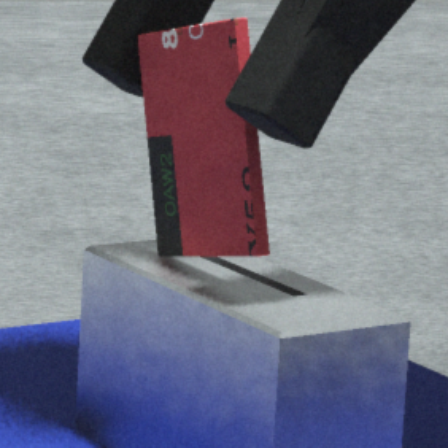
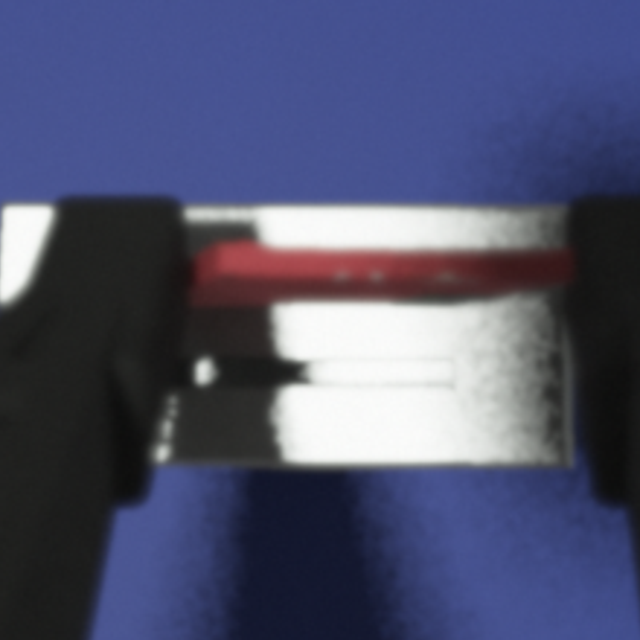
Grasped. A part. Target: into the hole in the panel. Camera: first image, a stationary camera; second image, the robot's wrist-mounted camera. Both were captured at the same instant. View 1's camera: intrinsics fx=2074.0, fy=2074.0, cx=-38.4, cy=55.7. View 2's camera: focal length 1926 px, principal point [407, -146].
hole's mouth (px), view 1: [247, 273]
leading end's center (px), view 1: [212, 256]
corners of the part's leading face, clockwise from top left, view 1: [158, 256], [170, 255], [270, 255], [257, 256]
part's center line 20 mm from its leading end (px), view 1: [198, 112]
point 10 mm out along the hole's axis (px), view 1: [252, 203]
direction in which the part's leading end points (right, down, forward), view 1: [0.09, 0.99, -0.05]
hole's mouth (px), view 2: [306, 372]
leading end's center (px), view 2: [307, 293]
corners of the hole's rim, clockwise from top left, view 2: [158, 356], [455, 357], [456, 389], [156, 387]
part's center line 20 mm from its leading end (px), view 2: [361, 274]
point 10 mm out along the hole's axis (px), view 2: [300, 370]
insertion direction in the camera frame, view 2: [0.00, 0.27, 0.96]
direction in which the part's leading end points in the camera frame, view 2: [-0.24, 0.28, 0.93]
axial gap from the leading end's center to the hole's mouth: 3 mm
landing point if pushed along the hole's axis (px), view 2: [309, 295]
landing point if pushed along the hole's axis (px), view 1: [210, 277]
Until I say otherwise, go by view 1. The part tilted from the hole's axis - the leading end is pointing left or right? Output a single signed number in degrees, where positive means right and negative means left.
+8.8
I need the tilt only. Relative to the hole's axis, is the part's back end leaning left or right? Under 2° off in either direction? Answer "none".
left
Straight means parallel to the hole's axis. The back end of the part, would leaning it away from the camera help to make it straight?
No
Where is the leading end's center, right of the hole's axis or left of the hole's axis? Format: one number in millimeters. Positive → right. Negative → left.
-5
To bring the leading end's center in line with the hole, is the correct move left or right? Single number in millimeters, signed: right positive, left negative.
+5
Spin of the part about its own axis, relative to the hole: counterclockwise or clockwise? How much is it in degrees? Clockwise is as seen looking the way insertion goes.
0.2° counterclockwise
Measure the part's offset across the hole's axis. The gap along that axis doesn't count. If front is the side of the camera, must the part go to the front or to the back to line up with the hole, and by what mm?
To the back, 4 mm.
